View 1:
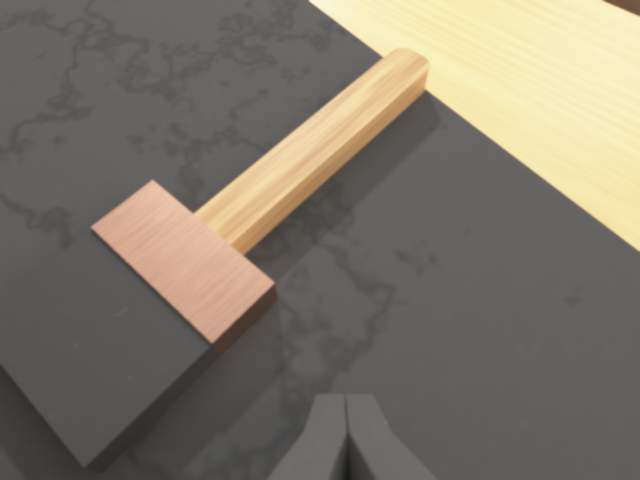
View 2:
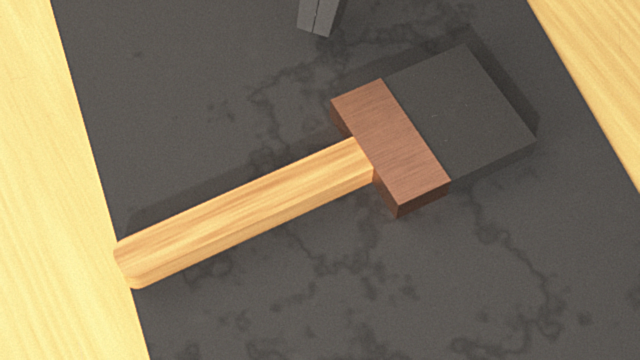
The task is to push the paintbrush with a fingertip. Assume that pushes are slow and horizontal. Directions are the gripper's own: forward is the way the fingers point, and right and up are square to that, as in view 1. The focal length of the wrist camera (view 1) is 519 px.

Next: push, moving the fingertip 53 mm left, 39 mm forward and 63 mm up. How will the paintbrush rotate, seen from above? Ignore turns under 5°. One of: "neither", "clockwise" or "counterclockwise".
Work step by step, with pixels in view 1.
The push goes from (344, 432) to (190, 211).
In view 1, it goes mostly up.
The center of mass is at (209, 242).
The push's line passes through the center of mass.
Pushing up, through the center of mass, slides it with almost no turn.
Answer: neither

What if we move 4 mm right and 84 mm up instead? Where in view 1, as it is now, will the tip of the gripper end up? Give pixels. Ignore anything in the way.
(357, 130)

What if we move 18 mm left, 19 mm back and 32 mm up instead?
(273, 330)
